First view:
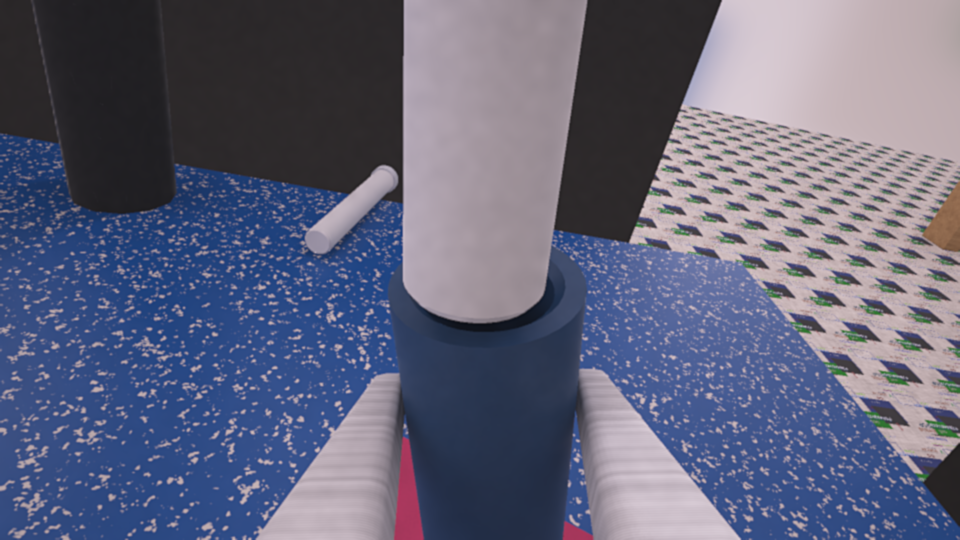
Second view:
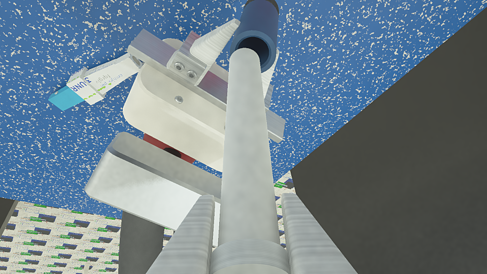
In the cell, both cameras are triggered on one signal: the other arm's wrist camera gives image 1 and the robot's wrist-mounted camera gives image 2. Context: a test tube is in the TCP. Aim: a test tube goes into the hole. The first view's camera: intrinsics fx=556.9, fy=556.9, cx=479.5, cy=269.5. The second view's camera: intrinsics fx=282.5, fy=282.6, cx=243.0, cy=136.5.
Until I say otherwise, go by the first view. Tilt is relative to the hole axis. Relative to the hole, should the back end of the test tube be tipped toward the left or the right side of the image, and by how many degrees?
Toward the left side, 6 degrees

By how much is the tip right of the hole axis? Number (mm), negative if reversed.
-1.4

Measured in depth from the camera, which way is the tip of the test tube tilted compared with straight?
Toward the camera

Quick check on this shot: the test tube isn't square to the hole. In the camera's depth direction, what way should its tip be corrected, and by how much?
Away from the camera, 4°

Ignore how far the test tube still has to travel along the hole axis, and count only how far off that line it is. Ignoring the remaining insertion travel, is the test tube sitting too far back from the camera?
No.
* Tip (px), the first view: [473, 286]
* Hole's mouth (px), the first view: [486, 282]
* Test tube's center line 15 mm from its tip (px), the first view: [484, 145]
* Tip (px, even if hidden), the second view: [244, 61]
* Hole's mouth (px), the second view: [252, 53]
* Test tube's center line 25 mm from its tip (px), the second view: [245, 89]
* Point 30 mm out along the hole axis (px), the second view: [246, 86]
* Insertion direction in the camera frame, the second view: [0.12, -0.66, 0.74]
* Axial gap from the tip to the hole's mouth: 2.7 mm
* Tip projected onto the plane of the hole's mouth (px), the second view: [245, 59]
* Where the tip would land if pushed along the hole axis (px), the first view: [474, 307]
